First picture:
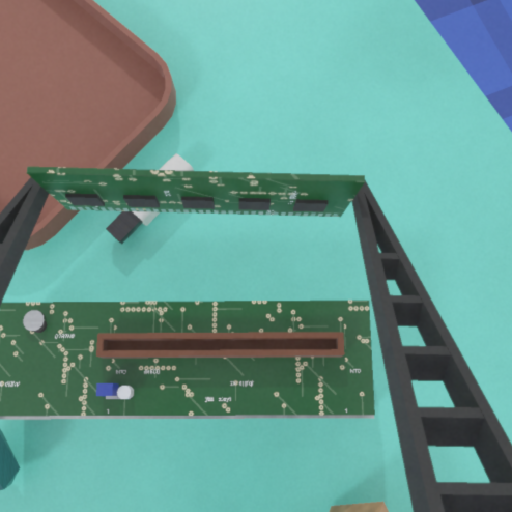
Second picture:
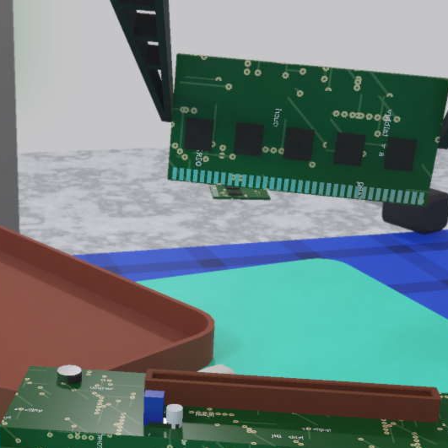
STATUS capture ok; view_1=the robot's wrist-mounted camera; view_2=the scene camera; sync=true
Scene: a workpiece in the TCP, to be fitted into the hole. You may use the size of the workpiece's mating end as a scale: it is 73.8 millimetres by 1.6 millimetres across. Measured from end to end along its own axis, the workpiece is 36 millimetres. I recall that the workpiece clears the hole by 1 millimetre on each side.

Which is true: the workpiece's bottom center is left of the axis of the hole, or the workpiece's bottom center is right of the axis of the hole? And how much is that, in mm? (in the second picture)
Left, 3.3 mm
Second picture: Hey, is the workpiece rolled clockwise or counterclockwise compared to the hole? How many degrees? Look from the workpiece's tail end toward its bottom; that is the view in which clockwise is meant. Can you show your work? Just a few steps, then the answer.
Across its bottom, its midline runs from [172, 179] to [420, 205]
Matched to the hole, that would run from [172, 180] to [419, 204]
So it's rolled about 1° clockwise
Answer: Clockwise, 1 deg
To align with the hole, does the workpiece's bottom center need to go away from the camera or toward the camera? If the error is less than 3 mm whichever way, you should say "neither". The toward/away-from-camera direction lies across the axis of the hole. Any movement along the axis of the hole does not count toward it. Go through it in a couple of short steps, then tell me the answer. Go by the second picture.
Bottom at [295, 192], hole at [290, 383]
Gap along the axis ≈ 45.2 mm
Pushed straight in, it lands at [283, 336]
Its miss has a component of 45.9 px away from the camera
Scale that way ≈ 1.45 px/mm
Offset = 45.9 / 1.45 = 31.7 mm
Answer: Toward
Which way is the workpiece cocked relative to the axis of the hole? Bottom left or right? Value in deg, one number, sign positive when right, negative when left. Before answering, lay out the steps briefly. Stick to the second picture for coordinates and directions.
Bottom at [295, 192]
30 mm back along its center line: [309, 87]
If it were straight, that would be at [304, 86]
The difference has a component of 5.5 px right
At about 3.69 px/mm, that's 5.5 / 3.69 = 1.5 mm
Its tail end leans asin(1.5 / 30) = 3° that way, so its bottom points left
Answer: -3
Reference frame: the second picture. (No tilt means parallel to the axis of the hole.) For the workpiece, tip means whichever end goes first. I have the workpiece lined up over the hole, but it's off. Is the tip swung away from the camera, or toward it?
Away from the camera.
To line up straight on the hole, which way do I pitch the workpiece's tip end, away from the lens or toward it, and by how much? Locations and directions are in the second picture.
Toward the lens, 3°
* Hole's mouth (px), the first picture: [220, 344]
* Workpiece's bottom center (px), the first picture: [204, 210]
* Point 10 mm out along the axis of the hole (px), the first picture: [217, 341]
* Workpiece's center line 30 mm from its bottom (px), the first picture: [198, 181]
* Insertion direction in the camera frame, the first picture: [0.02, 0.29, 0.96]
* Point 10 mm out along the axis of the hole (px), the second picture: [293, 350]
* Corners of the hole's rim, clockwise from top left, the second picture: [153, 371], [430, 389], [433, 396], [152, 377]
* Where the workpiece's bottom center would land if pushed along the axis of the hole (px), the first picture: [217, 247]
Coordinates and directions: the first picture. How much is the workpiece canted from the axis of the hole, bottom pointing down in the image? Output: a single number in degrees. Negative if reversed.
-3
